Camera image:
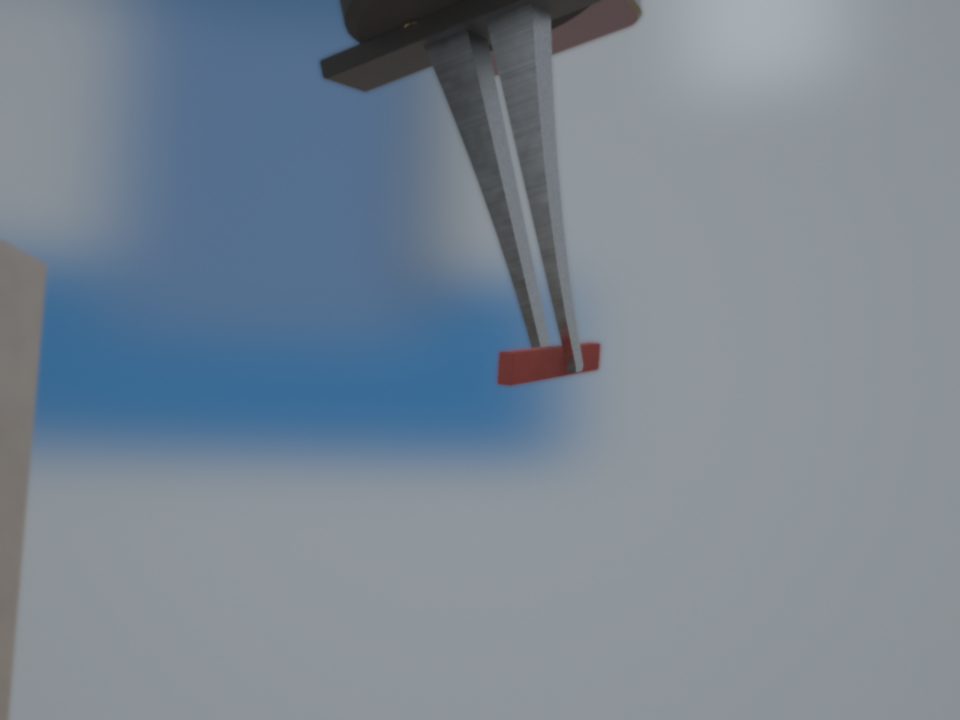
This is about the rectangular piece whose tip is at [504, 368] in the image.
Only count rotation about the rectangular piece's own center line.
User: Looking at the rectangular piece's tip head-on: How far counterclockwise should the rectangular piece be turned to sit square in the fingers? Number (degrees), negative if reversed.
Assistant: +17

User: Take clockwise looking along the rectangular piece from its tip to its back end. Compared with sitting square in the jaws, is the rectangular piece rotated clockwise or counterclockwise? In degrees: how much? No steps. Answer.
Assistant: clockwise, 17 degrees
